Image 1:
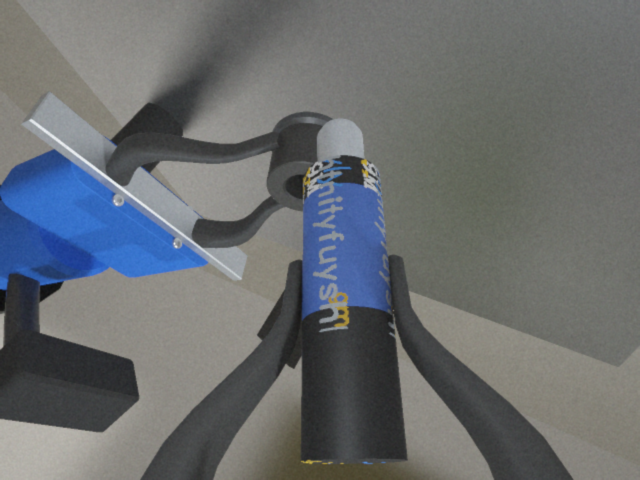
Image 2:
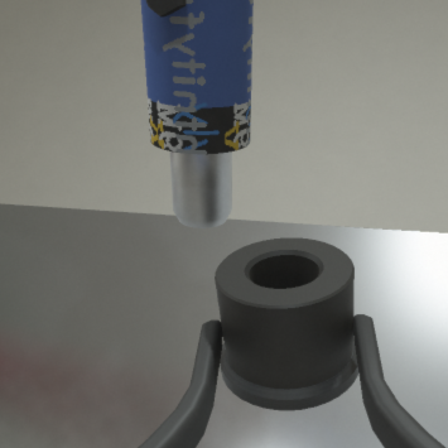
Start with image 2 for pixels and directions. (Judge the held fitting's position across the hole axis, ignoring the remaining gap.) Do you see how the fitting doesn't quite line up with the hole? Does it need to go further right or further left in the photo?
It needs to go further right.
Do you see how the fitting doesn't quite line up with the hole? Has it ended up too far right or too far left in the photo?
It's ended up too far left.
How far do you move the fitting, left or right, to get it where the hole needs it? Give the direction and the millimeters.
15.5 mm right
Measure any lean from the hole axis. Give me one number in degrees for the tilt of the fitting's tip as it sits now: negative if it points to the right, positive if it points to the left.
+7°
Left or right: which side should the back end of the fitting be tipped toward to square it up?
Left
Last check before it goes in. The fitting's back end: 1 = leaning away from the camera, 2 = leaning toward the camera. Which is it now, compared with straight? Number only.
1
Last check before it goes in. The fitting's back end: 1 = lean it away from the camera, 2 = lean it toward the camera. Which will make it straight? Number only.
2
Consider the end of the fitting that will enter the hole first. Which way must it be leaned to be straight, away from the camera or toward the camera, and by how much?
Away from the camera, 2°
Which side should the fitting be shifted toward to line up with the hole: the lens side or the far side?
the lens side
